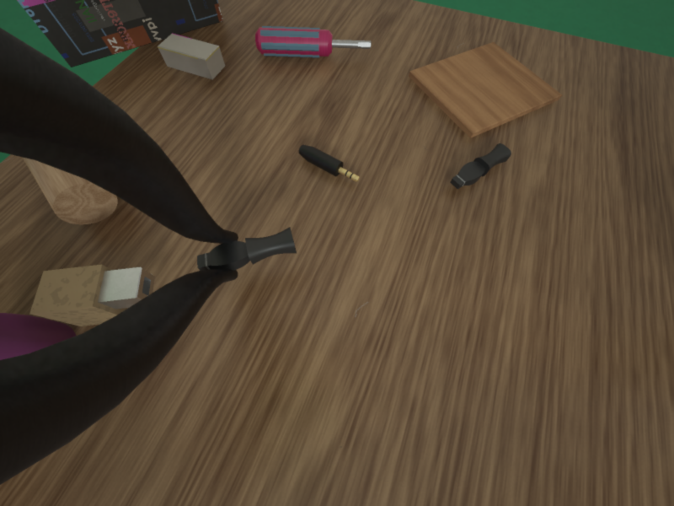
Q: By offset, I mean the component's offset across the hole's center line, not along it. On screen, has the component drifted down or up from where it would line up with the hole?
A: Up

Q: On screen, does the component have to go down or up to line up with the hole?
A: Down

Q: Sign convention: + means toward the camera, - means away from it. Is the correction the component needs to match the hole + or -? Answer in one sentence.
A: The correction is -.

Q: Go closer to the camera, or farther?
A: Farther.

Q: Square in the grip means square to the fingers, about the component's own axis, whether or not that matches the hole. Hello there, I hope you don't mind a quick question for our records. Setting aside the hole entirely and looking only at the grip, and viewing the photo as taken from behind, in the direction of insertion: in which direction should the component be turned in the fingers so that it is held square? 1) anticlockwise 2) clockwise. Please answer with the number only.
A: 1

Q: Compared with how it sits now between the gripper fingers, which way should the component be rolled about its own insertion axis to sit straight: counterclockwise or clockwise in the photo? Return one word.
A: counterclockwise

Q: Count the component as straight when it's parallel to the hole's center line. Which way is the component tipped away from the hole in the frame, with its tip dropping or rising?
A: dropping

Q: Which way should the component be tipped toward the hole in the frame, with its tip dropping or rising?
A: rising

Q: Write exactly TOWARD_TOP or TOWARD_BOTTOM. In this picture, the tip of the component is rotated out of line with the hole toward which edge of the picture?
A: TOWARD_BOTTOM

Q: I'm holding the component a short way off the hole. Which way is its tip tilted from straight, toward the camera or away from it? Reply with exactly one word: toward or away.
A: toward
